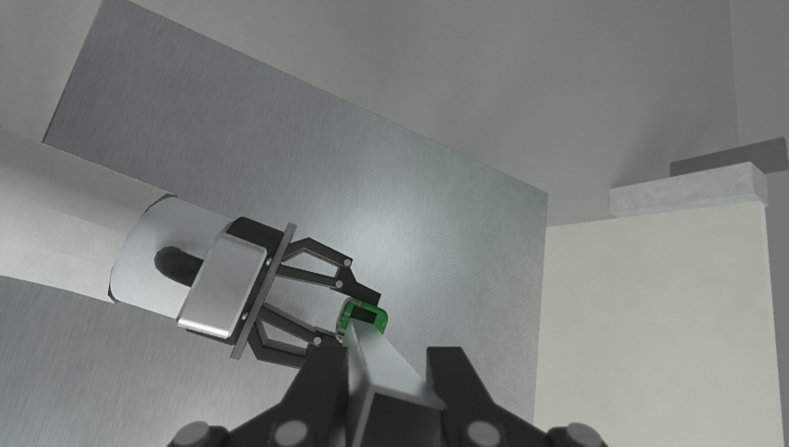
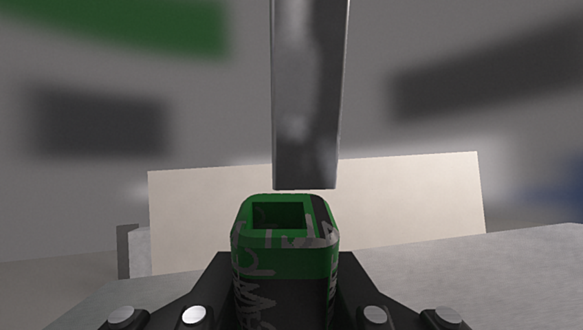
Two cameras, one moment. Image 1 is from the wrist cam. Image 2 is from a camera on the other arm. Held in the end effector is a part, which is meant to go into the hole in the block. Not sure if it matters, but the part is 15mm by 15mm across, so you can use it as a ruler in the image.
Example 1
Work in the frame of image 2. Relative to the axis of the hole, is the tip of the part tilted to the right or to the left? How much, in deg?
0°
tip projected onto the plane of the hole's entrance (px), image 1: (357, 331)
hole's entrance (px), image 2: (276, 213)
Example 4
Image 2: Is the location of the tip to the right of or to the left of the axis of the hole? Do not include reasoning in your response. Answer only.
right
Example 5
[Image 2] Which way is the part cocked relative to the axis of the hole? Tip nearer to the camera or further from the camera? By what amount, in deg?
0°
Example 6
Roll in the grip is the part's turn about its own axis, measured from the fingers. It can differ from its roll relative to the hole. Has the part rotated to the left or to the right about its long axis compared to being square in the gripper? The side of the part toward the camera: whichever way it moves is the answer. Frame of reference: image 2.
left
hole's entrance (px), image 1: (361, 321)
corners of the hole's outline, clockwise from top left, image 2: (252, 201), (302, 201), (307, 229), (243, 229)
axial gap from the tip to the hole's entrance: 10.2 mm
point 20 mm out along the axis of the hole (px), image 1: (363, 325)
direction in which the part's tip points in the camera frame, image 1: [-0.13, 0.18, 0.98]
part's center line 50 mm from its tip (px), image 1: (364, 350)
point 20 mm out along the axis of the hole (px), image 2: (275, 141)
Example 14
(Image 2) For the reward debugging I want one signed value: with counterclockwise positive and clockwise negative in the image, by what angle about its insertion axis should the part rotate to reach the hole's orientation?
-3°
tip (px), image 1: (358, 334)
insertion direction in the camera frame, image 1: [-0.14, 0.18, 0.97]
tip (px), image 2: (301, 178)
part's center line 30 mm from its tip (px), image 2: (304, 50)
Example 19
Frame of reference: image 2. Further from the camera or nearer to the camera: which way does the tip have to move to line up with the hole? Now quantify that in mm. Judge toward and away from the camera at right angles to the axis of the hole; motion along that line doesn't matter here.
further, 0.1 mm
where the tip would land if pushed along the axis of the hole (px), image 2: (300, 214)
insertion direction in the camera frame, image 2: [0.00, 0.95, 0.31]
